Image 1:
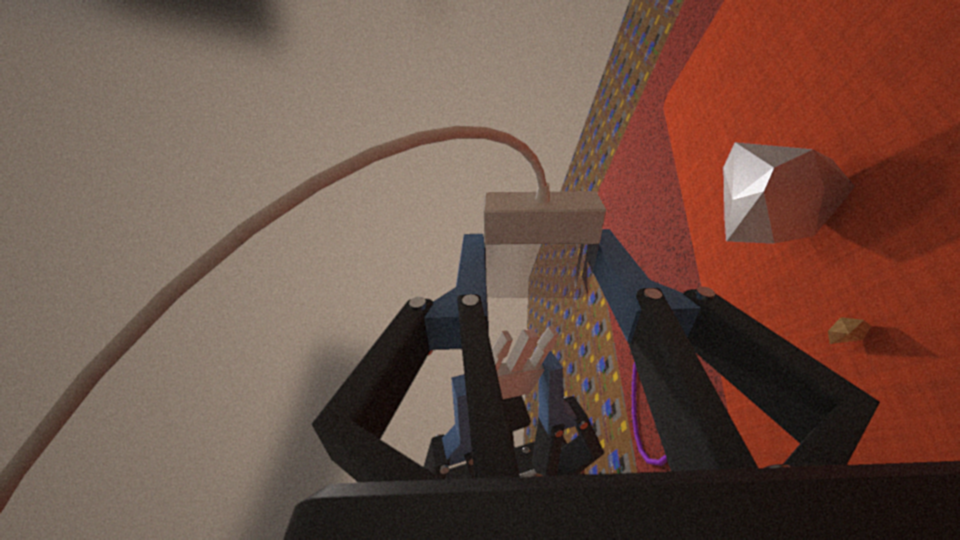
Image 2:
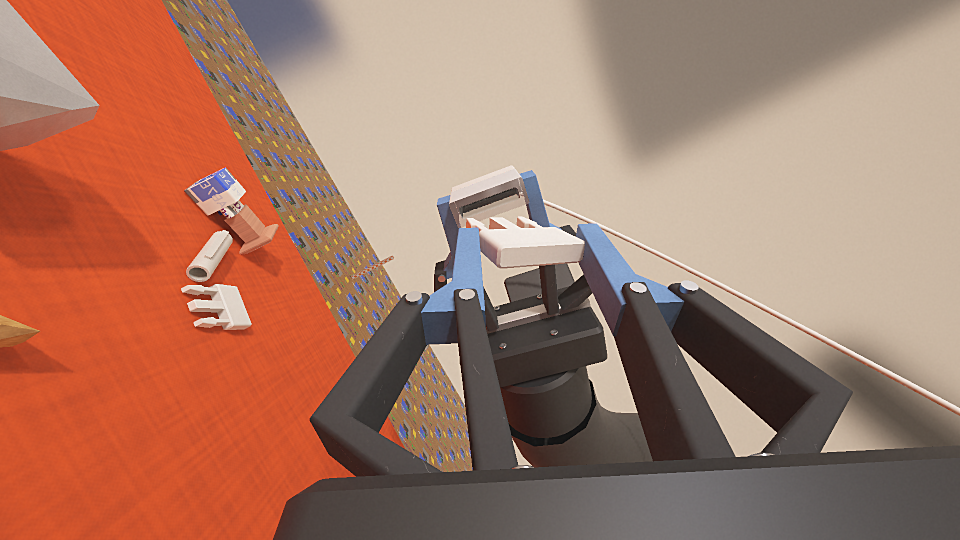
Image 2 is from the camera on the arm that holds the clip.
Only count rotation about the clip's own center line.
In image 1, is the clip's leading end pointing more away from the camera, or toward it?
toward

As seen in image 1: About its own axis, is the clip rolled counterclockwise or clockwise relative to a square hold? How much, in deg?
counterclockwise, 5.2°

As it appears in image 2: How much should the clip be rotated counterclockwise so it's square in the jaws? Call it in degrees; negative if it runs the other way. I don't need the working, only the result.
+5.2

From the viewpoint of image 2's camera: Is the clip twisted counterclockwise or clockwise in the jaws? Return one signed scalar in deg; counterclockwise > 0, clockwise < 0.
-5.2

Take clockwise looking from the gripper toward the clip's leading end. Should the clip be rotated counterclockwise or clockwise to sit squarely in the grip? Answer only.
counterclockwise
